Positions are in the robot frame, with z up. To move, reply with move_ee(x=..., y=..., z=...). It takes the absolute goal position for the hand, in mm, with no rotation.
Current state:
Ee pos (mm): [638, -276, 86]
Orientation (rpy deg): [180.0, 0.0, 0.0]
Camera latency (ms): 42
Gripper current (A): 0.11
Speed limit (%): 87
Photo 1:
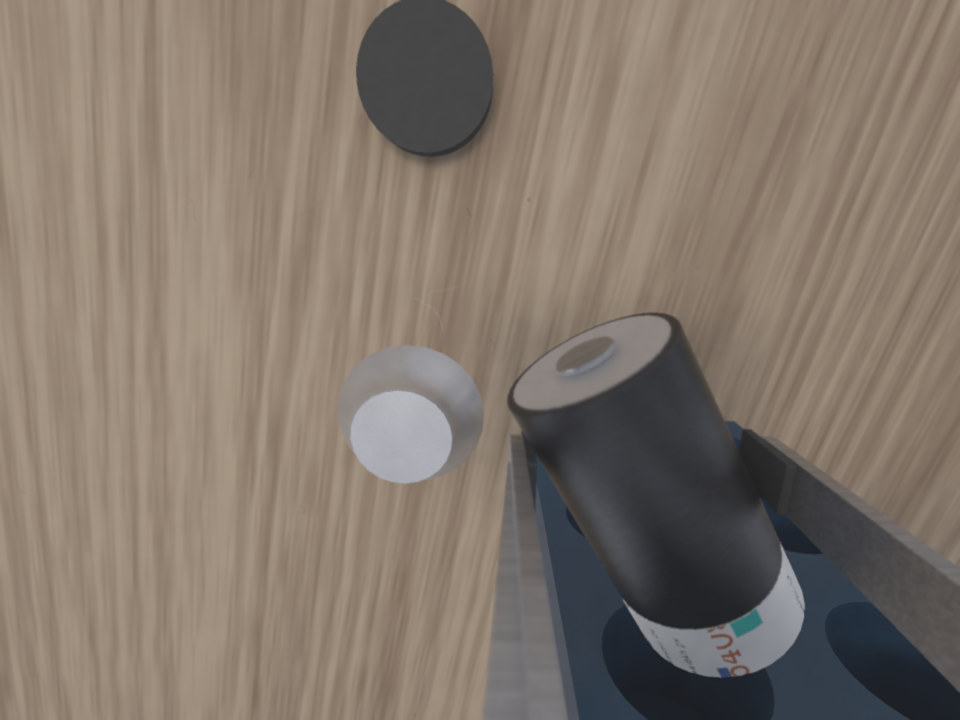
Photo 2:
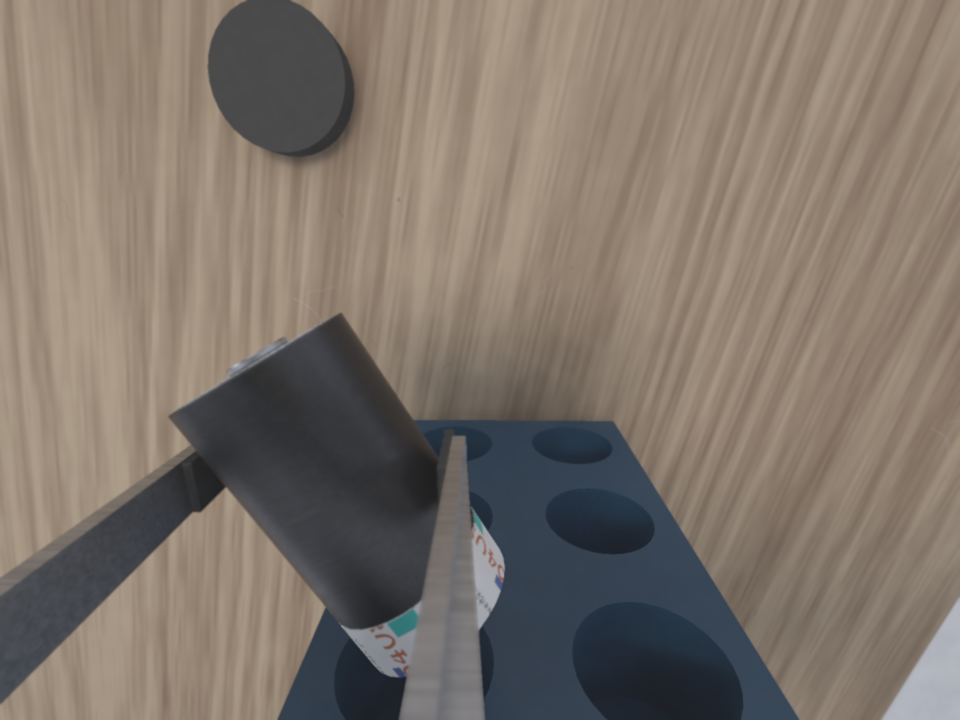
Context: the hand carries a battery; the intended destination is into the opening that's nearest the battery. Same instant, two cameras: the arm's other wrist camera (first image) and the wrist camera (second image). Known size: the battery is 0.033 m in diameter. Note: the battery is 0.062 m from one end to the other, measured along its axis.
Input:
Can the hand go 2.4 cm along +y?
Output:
move_ee(x=638, y=-252, z=86)
